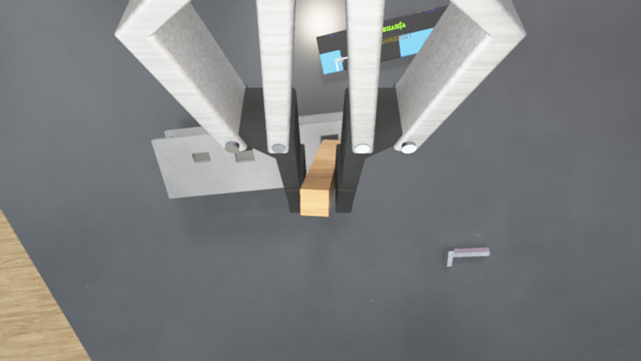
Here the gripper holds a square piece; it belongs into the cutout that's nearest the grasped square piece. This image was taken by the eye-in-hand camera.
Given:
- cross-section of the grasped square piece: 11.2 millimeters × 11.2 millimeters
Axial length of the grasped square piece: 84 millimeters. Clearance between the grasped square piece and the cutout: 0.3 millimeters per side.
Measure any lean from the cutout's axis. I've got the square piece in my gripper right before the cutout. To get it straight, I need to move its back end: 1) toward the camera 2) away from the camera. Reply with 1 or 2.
2
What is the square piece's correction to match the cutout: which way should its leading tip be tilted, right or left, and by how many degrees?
Left, 6 degrees
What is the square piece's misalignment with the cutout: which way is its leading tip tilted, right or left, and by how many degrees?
Right, 6 degrees
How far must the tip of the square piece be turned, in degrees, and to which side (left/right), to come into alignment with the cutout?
6 degrees, left
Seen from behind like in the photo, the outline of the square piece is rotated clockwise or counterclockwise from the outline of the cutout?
clockwise
